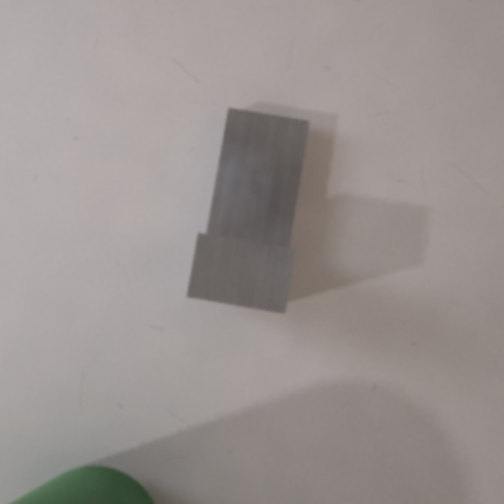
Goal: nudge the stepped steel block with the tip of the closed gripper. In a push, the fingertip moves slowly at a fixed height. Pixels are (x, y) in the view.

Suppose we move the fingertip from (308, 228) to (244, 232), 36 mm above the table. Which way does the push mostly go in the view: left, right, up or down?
left

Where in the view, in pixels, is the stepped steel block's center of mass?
(248, 235)

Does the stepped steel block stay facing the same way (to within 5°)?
Yes.
